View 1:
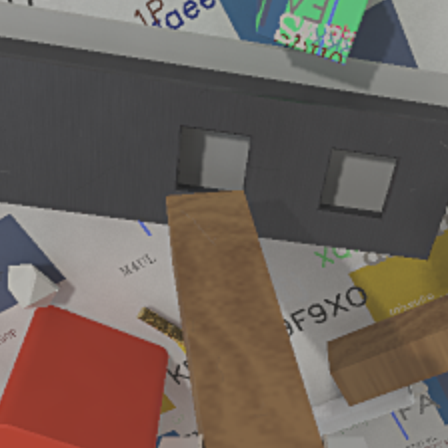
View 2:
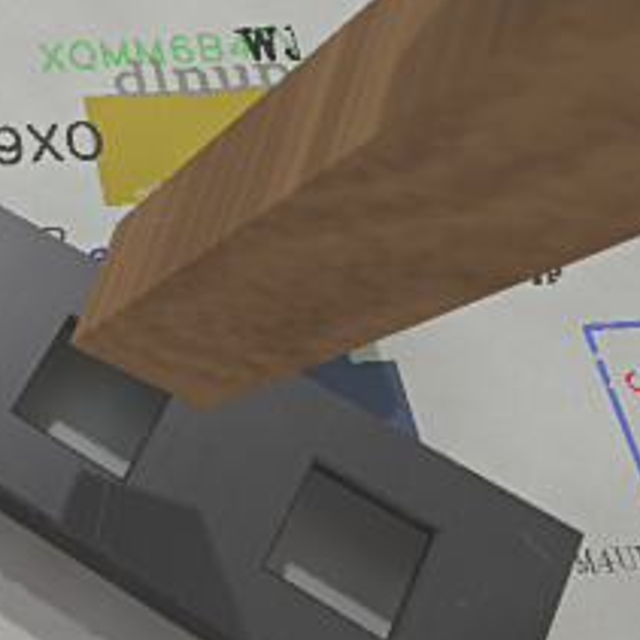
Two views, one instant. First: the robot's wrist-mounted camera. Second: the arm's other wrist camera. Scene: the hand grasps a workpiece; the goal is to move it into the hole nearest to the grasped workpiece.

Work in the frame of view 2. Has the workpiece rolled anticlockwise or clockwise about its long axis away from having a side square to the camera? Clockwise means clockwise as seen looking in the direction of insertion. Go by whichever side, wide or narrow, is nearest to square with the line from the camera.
anticlockwise
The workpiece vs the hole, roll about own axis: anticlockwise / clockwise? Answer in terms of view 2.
anticlockwise
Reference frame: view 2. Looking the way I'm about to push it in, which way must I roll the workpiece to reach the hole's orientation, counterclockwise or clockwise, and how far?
Clockwise, 9°.
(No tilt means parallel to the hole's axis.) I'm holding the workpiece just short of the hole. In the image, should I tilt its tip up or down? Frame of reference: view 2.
Down
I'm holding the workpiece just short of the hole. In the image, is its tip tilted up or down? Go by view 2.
Up
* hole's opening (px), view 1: [212, 165]
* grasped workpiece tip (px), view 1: [206, 227]
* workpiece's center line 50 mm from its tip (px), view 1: [231, 339]
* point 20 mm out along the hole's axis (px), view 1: [209, 194]
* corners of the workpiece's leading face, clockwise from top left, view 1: [165, 196], [243, 189], [244, 255], [172, 262]
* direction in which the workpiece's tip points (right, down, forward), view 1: [-0.17, -0.70, 0.70]
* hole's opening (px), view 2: [96, 394]
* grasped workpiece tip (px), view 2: [159, 313]
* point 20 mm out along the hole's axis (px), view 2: [124, 357]
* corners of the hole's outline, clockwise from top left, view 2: [71, 316], [178, 378], [123, 478], [14, 410]
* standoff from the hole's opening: 40 mm
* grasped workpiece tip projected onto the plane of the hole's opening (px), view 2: [97, 395]
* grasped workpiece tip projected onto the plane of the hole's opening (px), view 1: [213, 165]
